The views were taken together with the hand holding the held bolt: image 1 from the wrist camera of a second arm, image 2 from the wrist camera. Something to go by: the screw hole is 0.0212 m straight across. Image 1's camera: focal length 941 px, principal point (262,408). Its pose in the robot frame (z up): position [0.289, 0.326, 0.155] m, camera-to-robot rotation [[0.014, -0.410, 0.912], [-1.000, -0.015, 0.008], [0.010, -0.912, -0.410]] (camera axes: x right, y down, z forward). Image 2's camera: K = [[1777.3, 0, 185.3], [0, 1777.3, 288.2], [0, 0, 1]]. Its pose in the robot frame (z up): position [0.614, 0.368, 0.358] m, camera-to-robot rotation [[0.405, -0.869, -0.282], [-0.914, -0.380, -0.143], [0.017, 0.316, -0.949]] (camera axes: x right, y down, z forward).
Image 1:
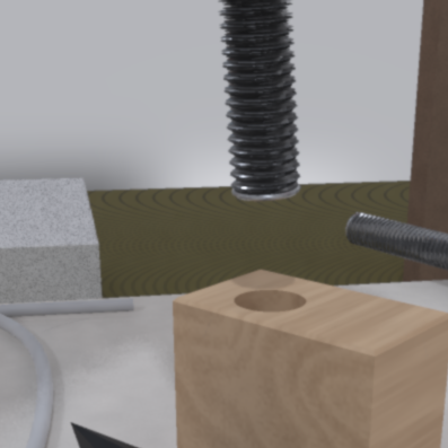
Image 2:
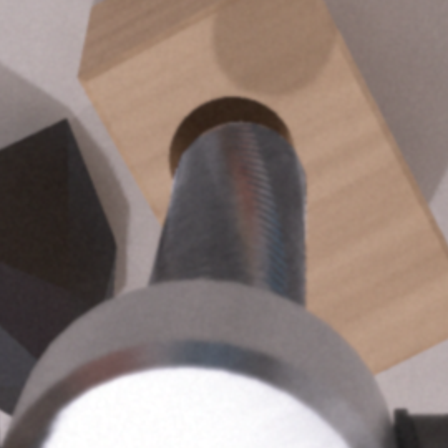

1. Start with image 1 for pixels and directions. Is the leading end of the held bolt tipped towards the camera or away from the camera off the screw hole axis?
Away
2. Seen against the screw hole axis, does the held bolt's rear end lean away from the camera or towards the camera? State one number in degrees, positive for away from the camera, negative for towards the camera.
-3
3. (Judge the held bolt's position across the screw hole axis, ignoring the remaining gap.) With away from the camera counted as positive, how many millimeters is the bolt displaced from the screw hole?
3.6 mm
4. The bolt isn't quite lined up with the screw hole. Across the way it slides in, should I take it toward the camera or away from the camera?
toward
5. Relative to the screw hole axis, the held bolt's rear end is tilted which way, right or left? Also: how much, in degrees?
4° left
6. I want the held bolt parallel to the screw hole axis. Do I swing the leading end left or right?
Left
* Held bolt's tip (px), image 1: (266,192)
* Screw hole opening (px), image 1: (270,300)
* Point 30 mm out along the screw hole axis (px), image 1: (271,197)
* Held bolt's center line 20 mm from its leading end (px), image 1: (261,119)
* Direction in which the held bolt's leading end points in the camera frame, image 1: [0.06, 0.89, 0.46]
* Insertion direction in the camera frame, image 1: [-0.01, 0.91, 0.41]
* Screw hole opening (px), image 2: (232,158)
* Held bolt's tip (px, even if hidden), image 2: (241,184)
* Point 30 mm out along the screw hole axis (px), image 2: (240,207)
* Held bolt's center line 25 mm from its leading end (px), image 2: (234,236)
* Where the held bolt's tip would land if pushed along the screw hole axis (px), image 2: (232,135)
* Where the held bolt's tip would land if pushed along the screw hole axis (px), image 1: (264,296)
